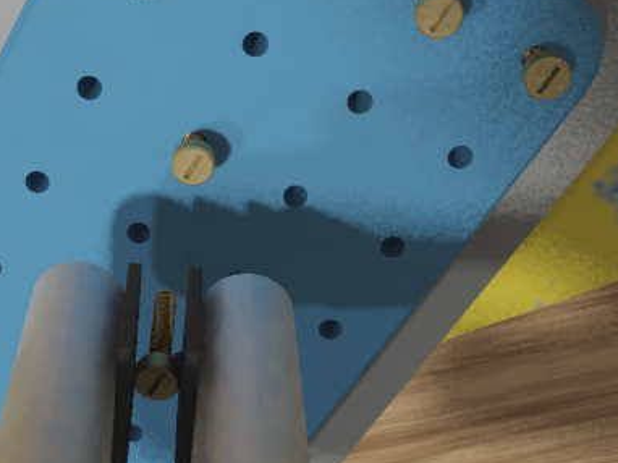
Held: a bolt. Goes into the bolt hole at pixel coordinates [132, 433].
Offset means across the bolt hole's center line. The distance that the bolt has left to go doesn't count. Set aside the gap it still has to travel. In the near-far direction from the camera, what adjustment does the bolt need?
Move it farther from the camera.

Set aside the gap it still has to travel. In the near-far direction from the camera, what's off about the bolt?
It's too near the camera.

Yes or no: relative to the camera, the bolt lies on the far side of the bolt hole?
No

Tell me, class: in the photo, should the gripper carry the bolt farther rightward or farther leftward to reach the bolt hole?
It should carry it farther leftward.

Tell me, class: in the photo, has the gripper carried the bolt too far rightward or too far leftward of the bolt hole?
It has carried it too far rightward.

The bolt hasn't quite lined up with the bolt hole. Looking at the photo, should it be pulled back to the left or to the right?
It should be pulled back to the left.

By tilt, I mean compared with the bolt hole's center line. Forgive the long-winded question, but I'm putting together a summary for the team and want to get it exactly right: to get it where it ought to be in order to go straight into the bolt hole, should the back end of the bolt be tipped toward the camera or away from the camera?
Toward

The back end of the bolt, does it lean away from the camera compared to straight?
Yes

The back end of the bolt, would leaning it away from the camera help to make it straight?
No
